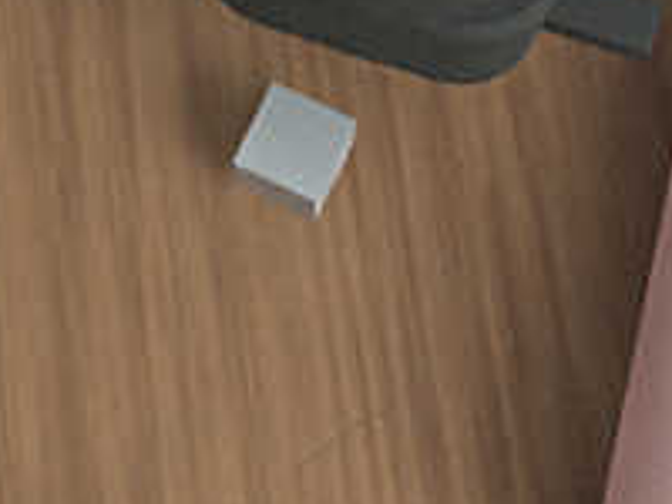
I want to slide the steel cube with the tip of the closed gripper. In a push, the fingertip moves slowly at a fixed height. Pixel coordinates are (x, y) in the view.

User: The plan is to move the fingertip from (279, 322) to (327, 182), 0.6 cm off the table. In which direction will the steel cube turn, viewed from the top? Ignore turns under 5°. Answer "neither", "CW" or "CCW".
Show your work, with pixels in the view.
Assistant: In the view, it goes mostly up.
The center of mass is at (294, 153). Projected to the push's height, it's at (294, 158).
The push's line passes right of the center of mass.
Pushing up, right of the center of mass, turns it counterclockwise.
Answer: CCW
